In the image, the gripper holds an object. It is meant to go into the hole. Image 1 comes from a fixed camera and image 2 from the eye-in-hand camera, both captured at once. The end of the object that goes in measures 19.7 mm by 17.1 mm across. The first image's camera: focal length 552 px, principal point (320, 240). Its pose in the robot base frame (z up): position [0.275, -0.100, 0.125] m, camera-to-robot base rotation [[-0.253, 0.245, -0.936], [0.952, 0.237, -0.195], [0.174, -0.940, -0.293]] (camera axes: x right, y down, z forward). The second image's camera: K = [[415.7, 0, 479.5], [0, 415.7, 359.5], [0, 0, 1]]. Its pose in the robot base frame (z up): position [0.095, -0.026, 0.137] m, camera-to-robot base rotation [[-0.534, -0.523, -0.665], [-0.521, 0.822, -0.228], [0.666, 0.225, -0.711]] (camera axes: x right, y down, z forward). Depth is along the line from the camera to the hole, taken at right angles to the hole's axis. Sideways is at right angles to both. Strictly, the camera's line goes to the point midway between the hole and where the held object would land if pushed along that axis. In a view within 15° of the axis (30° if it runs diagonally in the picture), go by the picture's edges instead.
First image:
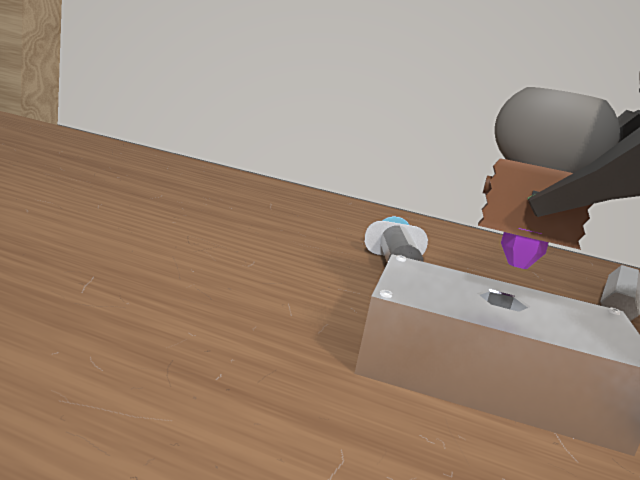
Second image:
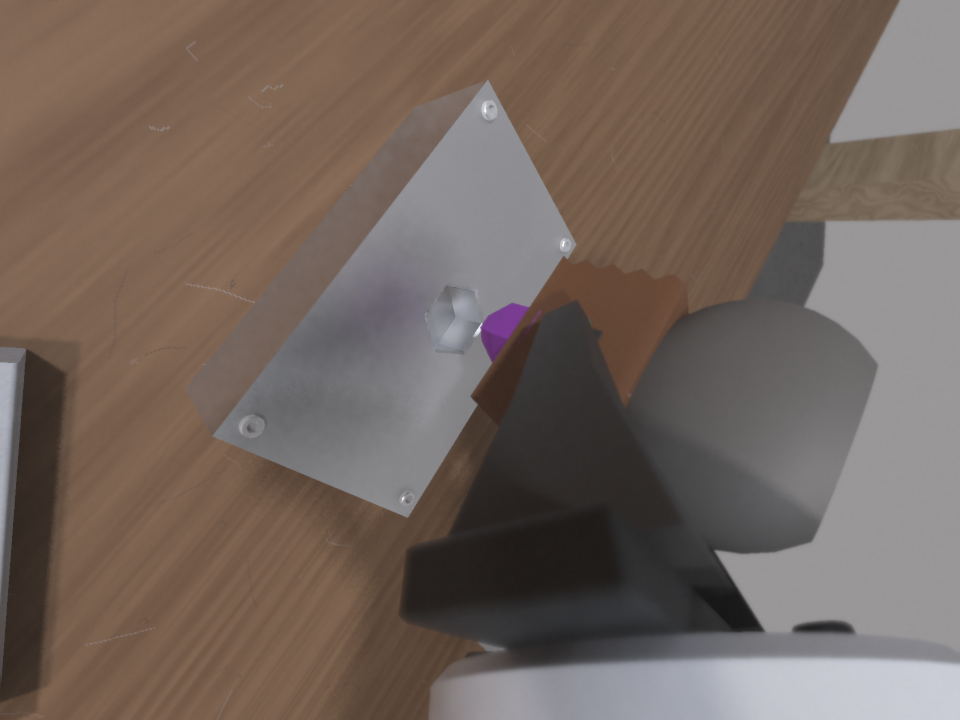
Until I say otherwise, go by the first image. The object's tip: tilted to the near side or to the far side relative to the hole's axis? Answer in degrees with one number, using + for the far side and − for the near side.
-8
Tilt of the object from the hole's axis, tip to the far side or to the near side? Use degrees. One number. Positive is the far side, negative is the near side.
-8
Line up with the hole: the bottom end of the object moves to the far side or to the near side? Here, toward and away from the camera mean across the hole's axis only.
Far side
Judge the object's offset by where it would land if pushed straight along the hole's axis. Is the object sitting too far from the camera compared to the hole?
No
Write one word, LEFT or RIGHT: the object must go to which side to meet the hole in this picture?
LEFT
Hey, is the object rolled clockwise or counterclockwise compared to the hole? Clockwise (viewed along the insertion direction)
Clockwise
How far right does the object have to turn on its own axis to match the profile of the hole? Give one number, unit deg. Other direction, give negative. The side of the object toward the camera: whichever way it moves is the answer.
2
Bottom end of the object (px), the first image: (517, 266)
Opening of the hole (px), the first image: (503, 299)
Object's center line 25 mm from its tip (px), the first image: (532, 212)
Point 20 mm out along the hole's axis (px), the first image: (515, 260)
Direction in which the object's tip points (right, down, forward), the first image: [-0.21, 0.96, 0.16]
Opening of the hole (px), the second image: (456, 320)
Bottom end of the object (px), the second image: (489, 328)
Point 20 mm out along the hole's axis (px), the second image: (501, 331)
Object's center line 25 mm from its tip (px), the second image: (567, 355)
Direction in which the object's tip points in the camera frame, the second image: [-0.73, -0.30, 0.61]
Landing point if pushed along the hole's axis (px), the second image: (449, 318)
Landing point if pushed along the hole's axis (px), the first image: (507, 302)
